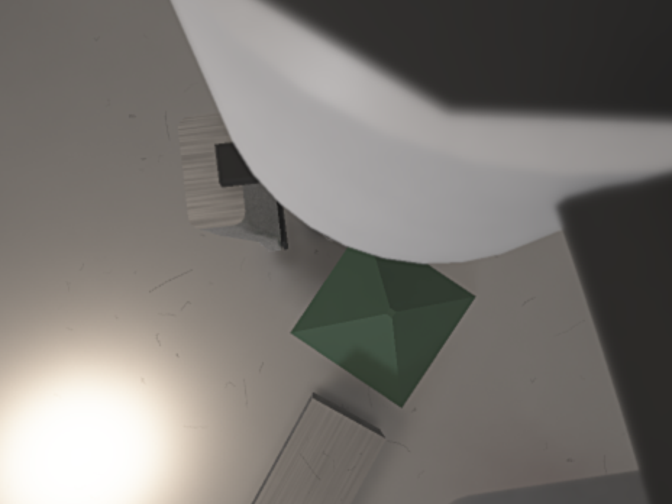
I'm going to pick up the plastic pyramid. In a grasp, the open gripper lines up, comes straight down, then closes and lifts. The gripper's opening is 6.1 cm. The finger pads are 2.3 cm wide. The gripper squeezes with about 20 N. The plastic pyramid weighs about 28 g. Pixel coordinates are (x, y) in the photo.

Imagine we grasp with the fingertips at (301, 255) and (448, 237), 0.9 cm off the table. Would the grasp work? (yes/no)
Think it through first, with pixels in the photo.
Way in: clear.
The fingers overlap it by 0.7 cm from their tips.
They meet a corner or a slope.
That's too steep for friction to hold.
Answer: no
